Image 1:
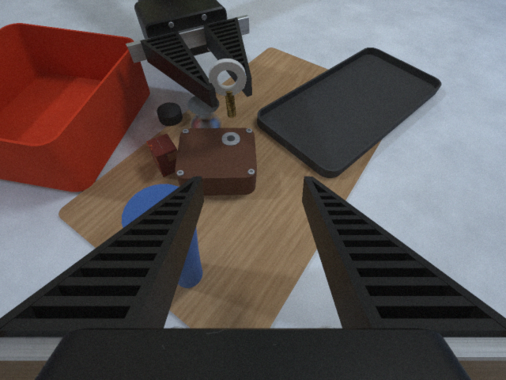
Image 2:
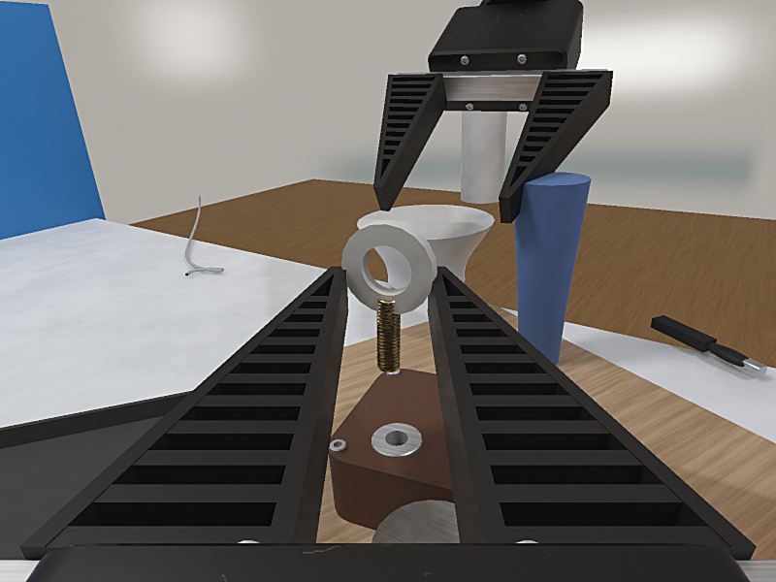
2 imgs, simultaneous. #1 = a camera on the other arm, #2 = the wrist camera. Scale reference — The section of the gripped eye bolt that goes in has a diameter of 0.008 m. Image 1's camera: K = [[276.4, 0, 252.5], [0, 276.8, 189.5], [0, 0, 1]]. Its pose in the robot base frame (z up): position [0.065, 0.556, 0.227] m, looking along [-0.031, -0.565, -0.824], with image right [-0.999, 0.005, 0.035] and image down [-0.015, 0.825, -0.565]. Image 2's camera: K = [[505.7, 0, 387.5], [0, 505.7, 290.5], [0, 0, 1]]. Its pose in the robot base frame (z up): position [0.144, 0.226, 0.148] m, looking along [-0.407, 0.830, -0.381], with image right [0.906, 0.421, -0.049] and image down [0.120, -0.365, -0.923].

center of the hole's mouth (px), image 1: (230, 138)
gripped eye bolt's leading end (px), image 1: (231, 115)
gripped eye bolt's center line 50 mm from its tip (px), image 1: (225, 61)
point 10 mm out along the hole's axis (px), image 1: (230, 130)
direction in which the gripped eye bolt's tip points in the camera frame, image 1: [0.03, 0.59, 0.81]
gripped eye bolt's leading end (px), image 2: (388, 366)
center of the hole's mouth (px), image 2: (396, 438)
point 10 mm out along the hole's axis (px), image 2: (395, 415)
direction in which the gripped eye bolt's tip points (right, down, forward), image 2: [0.00, 0.90, 0.44]
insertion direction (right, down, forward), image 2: [0.05, 0.92, 0.38]
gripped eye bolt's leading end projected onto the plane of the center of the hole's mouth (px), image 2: (392, 436)
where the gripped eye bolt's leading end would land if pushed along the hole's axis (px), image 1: (232, 138)

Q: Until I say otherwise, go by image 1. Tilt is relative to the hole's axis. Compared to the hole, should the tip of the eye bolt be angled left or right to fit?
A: Left.

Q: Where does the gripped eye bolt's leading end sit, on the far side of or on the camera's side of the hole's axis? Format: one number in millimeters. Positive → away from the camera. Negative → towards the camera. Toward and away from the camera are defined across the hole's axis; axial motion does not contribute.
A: -1

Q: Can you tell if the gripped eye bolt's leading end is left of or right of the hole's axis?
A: right

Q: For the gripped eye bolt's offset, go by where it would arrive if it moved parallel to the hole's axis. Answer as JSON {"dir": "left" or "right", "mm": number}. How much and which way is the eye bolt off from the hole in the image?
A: {"dir": "right", "mm": 2}
